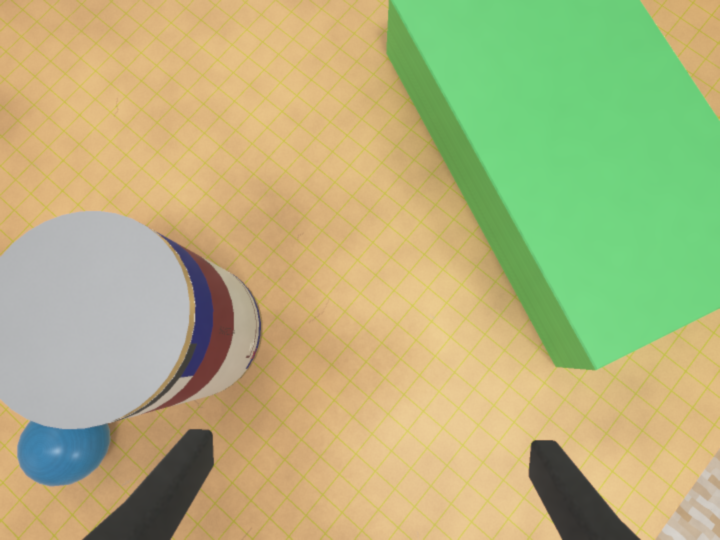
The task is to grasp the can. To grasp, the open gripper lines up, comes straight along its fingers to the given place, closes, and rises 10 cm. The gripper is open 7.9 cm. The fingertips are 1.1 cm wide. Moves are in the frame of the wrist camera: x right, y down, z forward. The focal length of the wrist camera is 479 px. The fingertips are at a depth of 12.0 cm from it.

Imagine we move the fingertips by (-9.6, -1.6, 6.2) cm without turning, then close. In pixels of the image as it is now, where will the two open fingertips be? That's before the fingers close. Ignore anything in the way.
(10, 347) and (215, 352)

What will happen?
It's held firmly, and lifts cleanly.

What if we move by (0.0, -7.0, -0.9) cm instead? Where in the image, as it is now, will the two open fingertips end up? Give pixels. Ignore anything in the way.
(202, 163) and (542, 168)

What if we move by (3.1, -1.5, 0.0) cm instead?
(336, 391) and (655, 400)
